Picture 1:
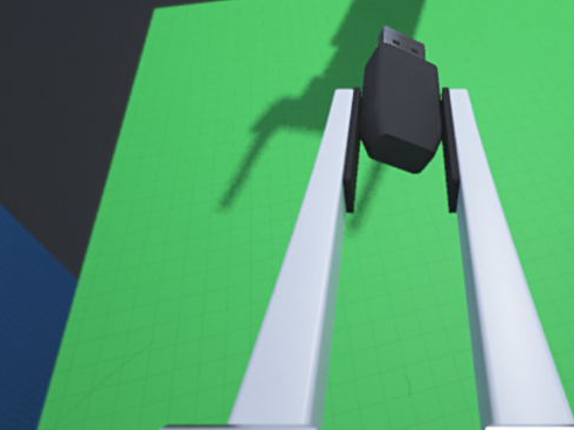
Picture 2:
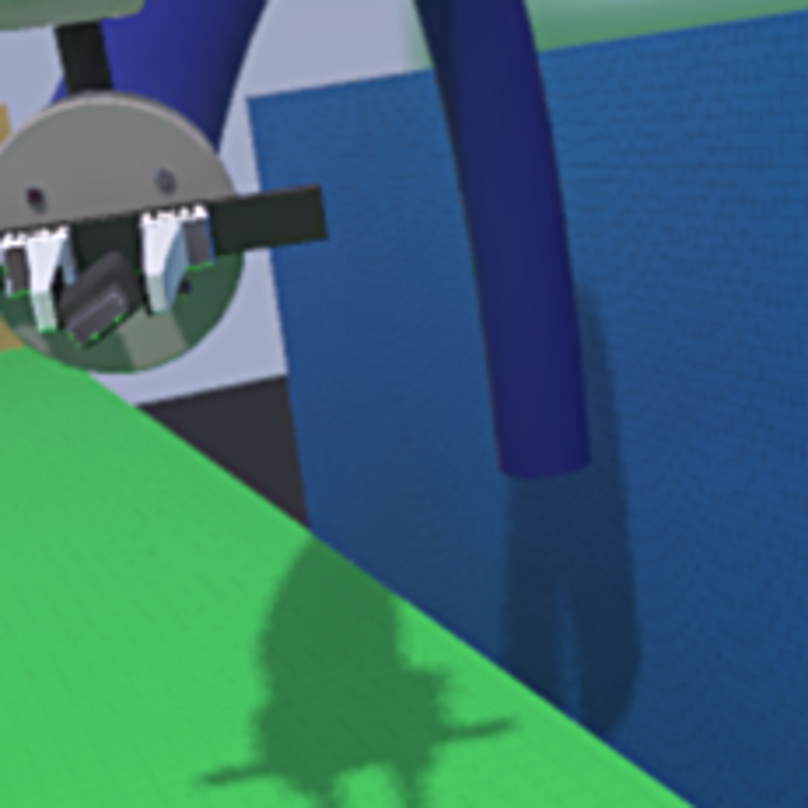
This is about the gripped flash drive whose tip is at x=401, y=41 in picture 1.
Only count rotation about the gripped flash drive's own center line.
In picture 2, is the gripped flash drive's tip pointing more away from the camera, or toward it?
toward

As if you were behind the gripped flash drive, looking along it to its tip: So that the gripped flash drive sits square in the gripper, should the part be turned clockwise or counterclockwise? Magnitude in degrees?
counterclockwise, 28.5°

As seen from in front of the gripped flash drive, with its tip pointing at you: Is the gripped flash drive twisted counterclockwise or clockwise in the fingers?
counterclockwise

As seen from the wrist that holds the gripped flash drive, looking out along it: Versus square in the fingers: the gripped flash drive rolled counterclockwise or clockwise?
clockwise
